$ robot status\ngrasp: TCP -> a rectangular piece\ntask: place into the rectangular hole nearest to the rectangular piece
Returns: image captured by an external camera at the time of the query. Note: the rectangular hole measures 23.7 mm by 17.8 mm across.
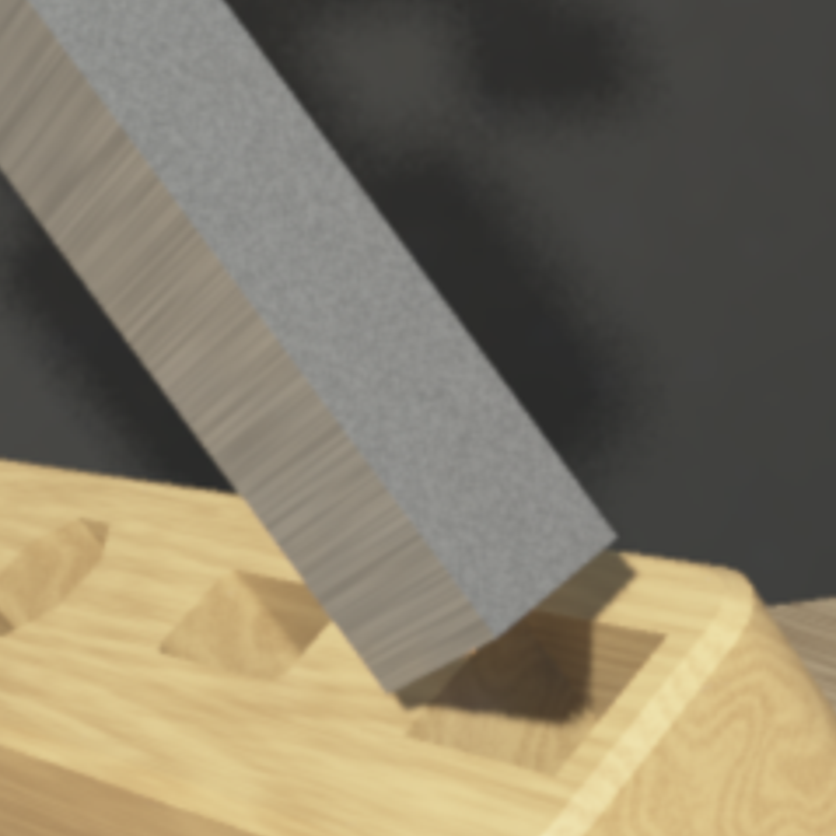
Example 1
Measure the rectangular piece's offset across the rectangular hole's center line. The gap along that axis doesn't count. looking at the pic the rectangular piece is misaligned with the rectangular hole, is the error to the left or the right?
to the right

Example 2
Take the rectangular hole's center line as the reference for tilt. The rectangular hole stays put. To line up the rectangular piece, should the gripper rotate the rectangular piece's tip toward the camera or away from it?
Rotate the tip 25° away from the camera.

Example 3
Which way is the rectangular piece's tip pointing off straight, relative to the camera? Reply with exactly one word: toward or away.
toward

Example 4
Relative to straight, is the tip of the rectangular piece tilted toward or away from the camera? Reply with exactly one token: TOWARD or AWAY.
TOWARD
